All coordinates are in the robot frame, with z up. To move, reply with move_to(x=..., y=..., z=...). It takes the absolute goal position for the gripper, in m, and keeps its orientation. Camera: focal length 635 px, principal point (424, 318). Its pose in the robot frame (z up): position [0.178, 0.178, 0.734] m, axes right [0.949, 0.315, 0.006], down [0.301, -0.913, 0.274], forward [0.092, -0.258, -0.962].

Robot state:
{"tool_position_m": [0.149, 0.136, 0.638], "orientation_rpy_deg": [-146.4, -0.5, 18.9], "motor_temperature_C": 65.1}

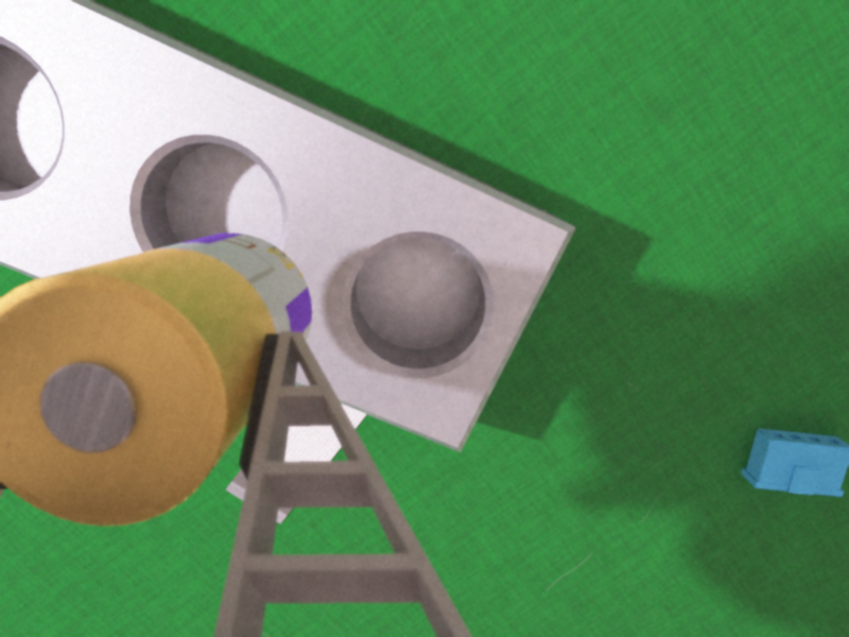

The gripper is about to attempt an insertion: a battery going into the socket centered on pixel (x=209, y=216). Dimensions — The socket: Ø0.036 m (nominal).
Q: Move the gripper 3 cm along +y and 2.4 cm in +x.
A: move_to(x=0.173, y=0.166, z=0.638)
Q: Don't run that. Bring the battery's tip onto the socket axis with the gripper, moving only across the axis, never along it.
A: move_to(x=0.131, y=0.148, z=0.638)
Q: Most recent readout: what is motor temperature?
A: 65.1 C
